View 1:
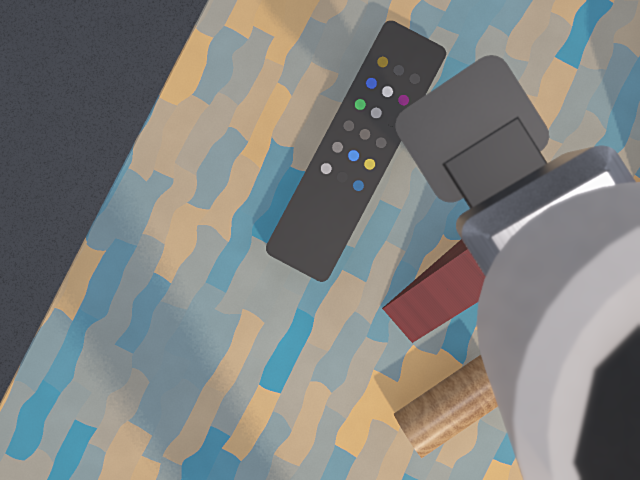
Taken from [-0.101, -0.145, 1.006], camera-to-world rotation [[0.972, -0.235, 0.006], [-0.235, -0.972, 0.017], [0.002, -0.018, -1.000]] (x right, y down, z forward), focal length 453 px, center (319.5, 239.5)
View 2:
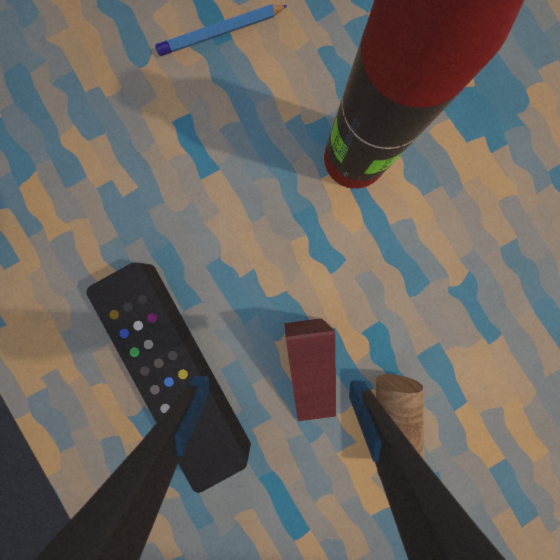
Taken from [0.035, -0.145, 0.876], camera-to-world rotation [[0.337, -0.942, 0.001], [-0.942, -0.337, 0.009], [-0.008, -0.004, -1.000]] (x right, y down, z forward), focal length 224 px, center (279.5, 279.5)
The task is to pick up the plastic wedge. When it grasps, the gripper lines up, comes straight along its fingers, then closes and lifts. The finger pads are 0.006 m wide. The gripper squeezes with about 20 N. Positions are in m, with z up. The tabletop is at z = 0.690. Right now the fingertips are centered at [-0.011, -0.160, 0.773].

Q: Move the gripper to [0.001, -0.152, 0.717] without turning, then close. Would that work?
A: No

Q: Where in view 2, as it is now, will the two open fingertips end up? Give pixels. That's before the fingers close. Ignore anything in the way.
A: [230, 328] and [320, 330]

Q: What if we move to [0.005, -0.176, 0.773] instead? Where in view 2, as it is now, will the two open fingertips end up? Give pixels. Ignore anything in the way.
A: [254, 364] and [394, 368]
